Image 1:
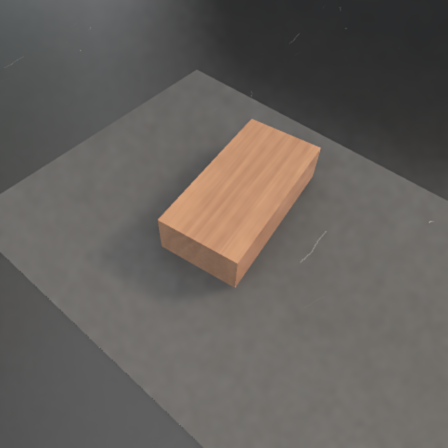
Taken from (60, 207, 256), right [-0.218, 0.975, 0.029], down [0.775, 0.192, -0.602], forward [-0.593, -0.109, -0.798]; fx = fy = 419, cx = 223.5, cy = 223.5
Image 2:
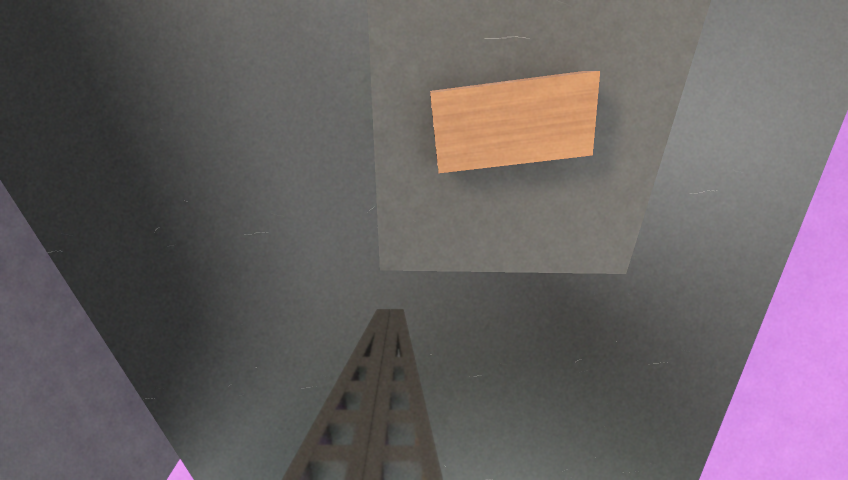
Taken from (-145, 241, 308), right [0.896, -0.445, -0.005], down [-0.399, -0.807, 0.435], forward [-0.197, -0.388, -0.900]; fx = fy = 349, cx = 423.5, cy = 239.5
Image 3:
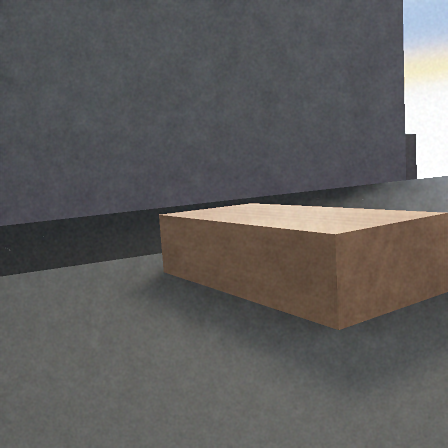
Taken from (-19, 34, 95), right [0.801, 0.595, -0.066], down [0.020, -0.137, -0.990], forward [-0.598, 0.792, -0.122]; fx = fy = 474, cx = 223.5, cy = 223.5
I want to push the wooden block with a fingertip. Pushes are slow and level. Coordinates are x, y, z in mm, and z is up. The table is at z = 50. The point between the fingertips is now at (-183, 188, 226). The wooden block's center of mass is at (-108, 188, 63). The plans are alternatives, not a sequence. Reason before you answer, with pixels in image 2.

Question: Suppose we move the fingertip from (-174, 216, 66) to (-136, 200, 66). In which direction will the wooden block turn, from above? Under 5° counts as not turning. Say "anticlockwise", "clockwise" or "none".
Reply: Center of mass: (510, 122)
Path: (404, 130) to (465, 125)
Looking along the push, its line passes 1 mm left of the center of mass.
That leaves almost no lever to turn it.
Answer: none

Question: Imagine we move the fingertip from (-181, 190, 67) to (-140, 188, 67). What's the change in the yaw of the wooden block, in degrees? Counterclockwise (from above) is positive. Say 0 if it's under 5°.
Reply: Center of mass: (510, 122)
Path: (411, 168) to (467, 145)
Looking along the push, its line passes 2 mm right of the center of mass.
That leaves almost no lever to turn it.
Answer: 0

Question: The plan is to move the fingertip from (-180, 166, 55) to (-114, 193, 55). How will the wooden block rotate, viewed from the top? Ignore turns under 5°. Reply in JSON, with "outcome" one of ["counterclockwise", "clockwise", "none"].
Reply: Center of mass: (510, 122)
Path: (428, 192) to (497, 118)
Looking along the push, its line passes 7 mm left of the center of mass.
Pushing on the left turns it clockwise.
Answer: {"outcome": "clockwise"}

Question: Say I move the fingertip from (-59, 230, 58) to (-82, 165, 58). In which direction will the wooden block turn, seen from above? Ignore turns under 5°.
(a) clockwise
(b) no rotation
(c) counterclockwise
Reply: Center of mass: (510, 122)
Path: (561, 18) to (556, 134)
Looking along the push, its line passes 32 mm left of the center of mass.
Pushing on the left turns it clockwise.
Answer: a

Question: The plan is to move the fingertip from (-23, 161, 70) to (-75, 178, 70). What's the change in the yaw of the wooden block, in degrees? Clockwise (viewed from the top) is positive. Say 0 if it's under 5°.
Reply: Center of mass: (510, 122)
Path: (653, 101) to (566, 115)
The line of the push goes through the center of mass.
That leaves almost no lever to turn it.
Answer: 0
